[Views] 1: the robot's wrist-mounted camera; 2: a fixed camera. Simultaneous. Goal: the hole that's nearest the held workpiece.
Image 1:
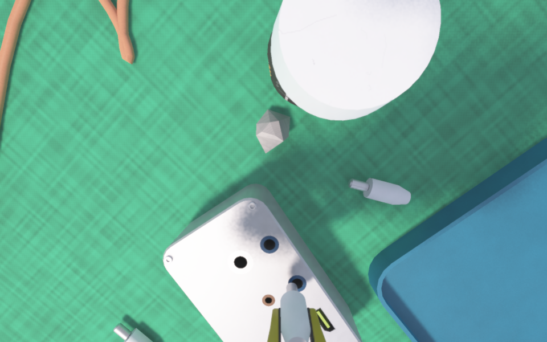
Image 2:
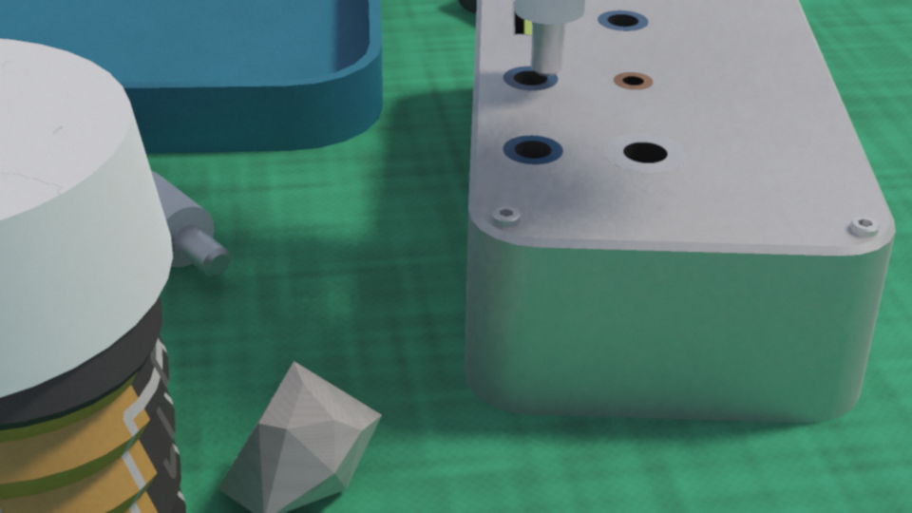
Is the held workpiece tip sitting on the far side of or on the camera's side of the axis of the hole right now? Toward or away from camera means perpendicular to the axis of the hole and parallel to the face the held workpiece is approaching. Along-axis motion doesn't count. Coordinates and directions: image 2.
camera's side

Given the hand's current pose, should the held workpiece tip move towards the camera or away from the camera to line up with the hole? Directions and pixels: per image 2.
away

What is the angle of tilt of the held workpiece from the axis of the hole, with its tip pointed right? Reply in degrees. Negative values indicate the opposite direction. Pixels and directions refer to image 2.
0

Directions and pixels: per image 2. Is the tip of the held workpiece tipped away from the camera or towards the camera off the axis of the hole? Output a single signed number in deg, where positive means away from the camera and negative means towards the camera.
0

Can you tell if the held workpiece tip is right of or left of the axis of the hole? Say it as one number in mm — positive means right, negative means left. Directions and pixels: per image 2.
3

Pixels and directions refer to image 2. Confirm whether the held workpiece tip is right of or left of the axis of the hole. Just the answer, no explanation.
right
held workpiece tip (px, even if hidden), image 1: [291, 286]
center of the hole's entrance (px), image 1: [297, 283]
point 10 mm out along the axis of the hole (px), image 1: [298, 296]
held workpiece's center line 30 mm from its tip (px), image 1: [296, 336]
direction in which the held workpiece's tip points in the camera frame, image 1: [0.02, -0.17, 0.98]
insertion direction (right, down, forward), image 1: [0.03, -0.17, 0.98]
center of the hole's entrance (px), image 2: [530, 78]
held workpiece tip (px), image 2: [546, 70]
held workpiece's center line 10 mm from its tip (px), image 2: [549, 15]
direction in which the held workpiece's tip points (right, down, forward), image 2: [-0.01, 0.84, 0.54]
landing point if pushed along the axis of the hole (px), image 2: [545, 82]
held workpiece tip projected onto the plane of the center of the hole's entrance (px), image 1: [291, 283]
